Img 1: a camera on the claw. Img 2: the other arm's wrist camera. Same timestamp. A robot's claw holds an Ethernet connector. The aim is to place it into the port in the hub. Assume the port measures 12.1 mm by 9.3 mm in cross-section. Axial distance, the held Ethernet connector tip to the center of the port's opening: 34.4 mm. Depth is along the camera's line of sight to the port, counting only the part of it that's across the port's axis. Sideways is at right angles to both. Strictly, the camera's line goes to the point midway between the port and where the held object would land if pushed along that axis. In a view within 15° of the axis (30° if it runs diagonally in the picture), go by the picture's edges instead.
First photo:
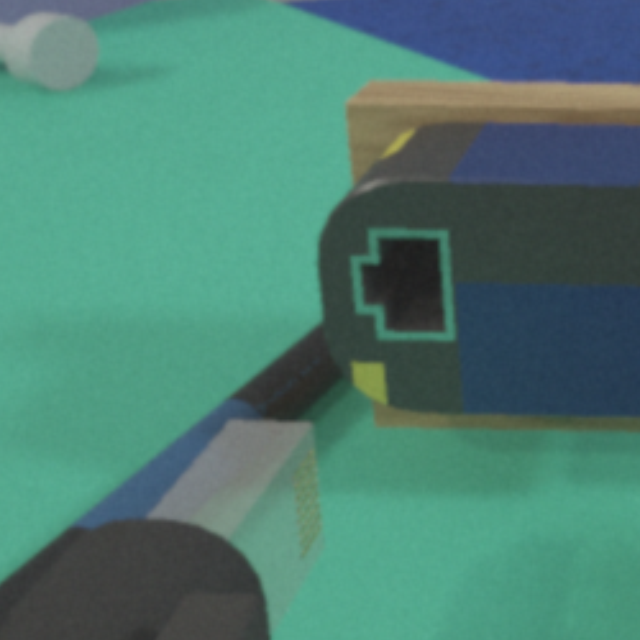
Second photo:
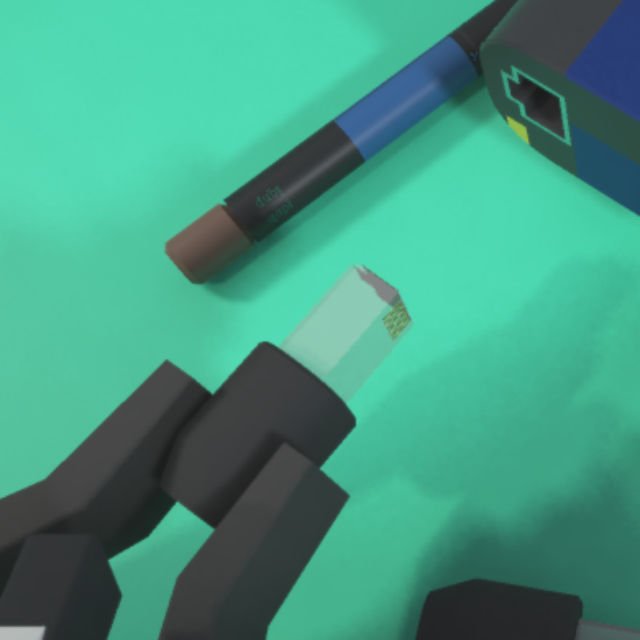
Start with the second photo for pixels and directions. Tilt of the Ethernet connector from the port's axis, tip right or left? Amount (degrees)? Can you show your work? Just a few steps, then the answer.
Tip at (388, 294)
30 mm back along its center line: (231, 473)
If it were straight, that would be at (239, 479)
The difference has a component of 10.0 px left
At about 8.18 px/mm, that's 10.0 / 8.18 = 1.2 mm
Its tail end leans asin(1.2 / 30) = 2° that way, so its tip points right
=> 2° right
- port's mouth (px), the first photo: (412, 285)
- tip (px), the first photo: (279, 482)
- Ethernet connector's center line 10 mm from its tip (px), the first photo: (214, 574)
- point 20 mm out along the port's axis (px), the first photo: (346, 390)
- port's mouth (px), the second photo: (542, 106)
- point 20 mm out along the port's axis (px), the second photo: (455, 215)
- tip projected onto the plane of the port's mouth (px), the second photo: (541, 102)
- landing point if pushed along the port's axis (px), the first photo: (411, 274)
